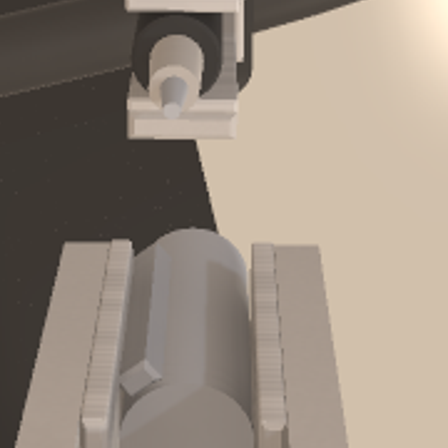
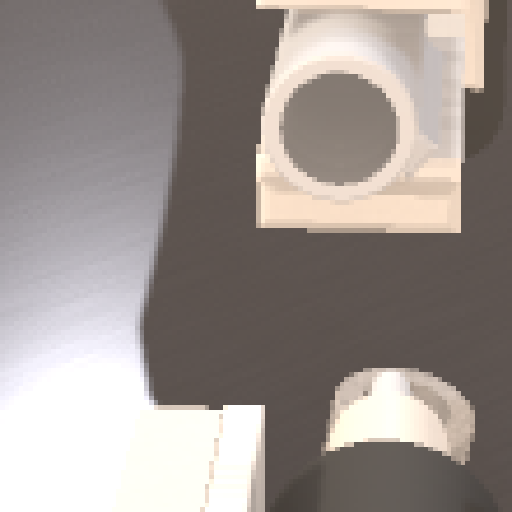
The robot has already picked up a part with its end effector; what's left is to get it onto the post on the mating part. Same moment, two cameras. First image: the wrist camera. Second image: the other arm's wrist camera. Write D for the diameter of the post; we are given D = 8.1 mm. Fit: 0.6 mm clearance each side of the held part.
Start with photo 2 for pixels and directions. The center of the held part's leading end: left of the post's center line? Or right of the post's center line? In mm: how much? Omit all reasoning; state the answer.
left, 4.8 mm
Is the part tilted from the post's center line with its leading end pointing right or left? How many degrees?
left, 1 deg
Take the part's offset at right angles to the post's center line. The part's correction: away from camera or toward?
Away from the camera.
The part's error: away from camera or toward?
Toward the camera.
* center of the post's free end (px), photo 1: [172, 111]
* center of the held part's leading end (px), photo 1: [193, 276]
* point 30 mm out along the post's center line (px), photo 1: [163, 201]
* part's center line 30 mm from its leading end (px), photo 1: [187, 419]
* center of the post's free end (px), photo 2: [390, 388]
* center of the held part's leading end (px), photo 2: [339, 129]
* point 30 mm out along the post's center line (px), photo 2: [396, 221]
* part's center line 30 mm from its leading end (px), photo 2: [357, 18]
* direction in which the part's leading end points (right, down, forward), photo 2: [-0.04, 0.39, -0.92]
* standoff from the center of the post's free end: 40.1 mm
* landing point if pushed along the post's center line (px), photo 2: [318, 333]
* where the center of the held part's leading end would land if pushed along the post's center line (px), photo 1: [198, 143]
